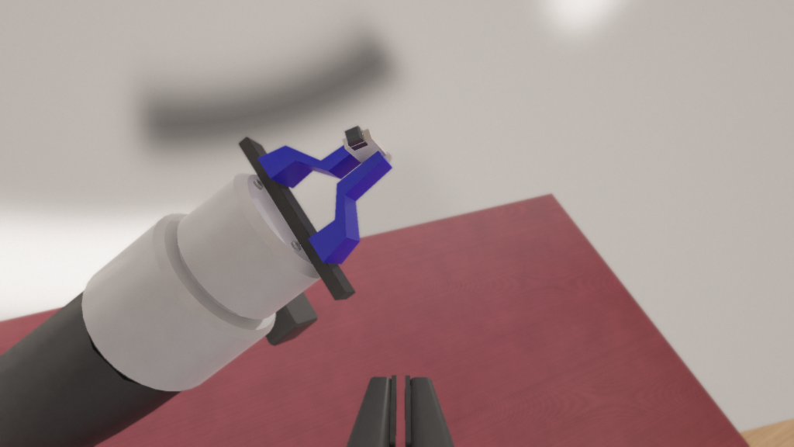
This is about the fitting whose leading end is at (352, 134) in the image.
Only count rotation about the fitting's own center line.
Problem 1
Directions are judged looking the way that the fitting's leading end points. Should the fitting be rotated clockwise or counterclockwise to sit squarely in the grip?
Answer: clockwise

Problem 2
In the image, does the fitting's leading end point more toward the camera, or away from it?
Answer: toward
